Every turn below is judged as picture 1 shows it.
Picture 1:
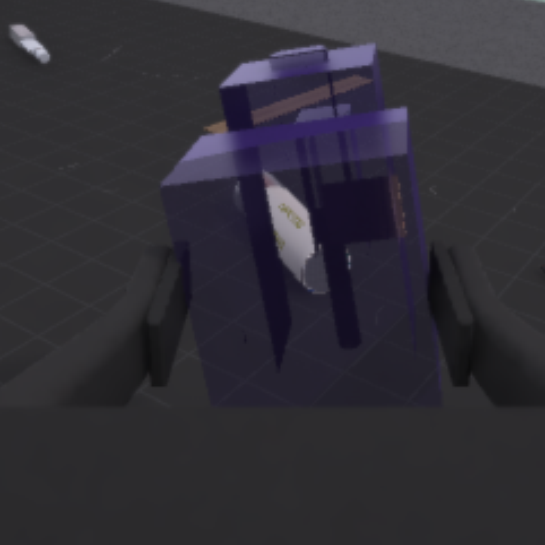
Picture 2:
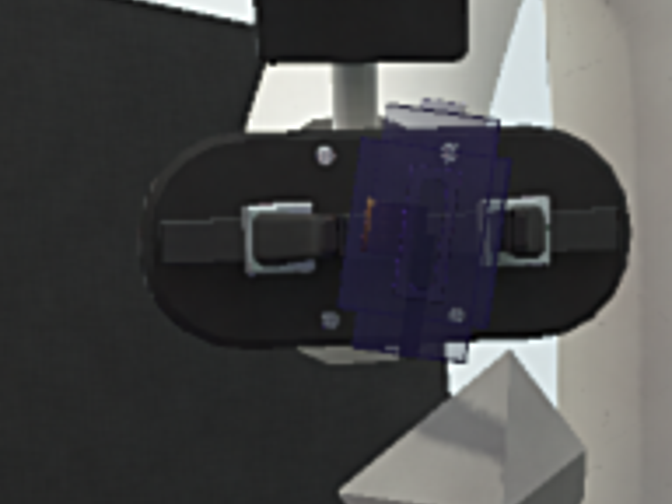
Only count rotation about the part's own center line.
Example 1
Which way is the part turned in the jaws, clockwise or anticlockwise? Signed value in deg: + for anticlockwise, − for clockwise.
10
